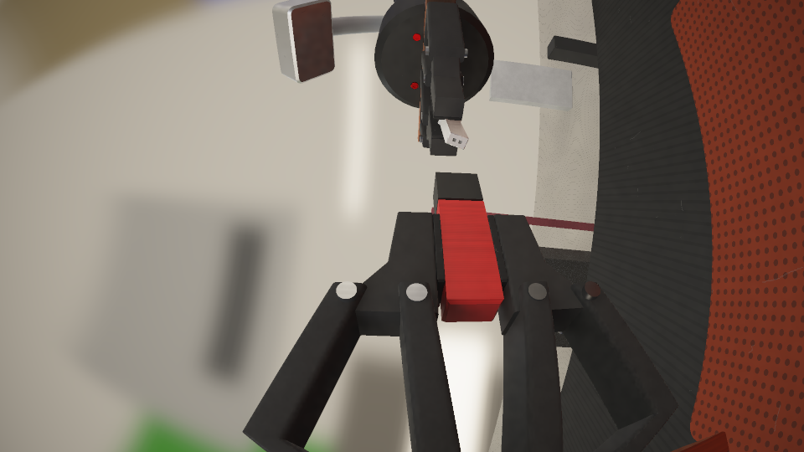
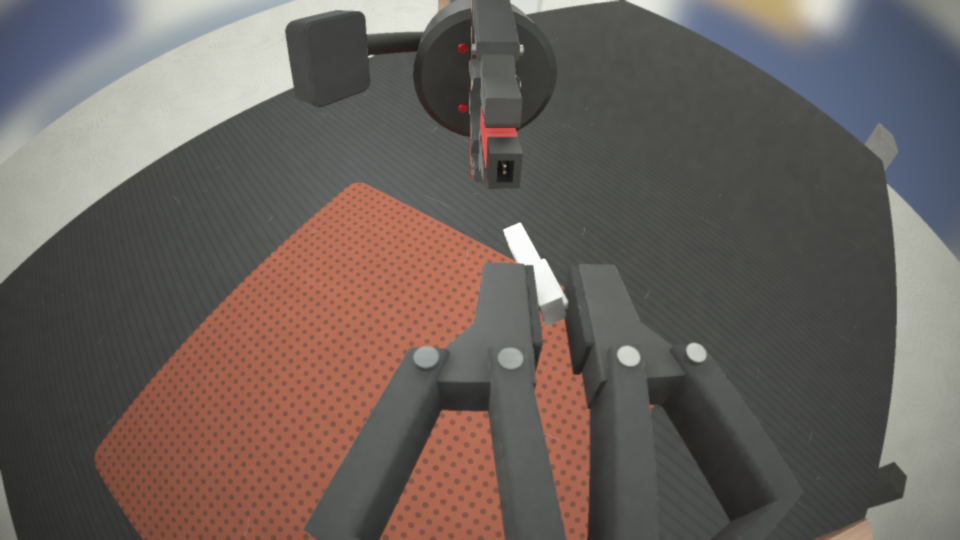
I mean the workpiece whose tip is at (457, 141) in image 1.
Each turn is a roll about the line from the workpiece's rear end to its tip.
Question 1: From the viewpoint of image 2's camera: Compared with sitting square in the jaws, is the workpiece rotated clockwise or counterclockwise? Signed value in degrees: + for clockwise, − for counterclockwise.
-18
